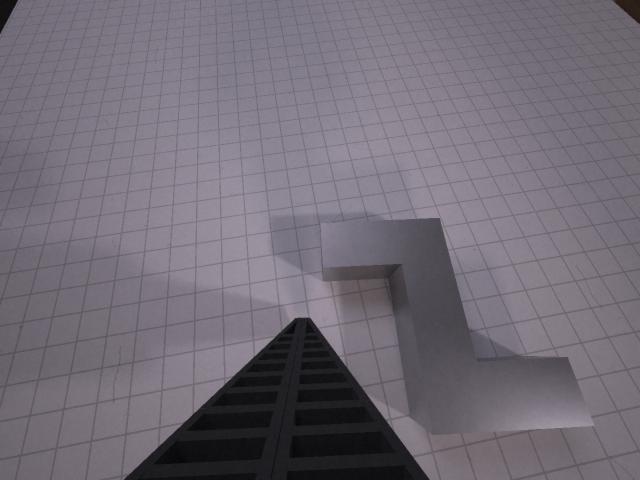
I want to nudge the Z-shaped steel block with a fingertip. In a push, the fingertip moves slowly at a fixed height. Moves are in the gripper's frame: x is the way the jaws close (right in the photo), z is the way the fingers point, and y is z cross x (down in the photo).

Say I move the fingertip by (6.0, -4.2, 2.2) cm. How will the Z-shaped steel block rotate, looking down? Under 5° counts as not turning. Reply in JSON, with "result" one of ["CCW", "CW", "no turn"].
{"result": "CW"}

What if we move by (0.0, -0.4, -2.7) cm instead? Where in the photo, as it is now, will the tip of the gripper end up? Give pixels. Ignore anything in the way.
(300, 347)

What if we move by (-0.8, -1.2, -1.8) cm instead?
(285, 322)

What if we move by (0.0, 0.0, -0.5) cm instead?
(302, 334)
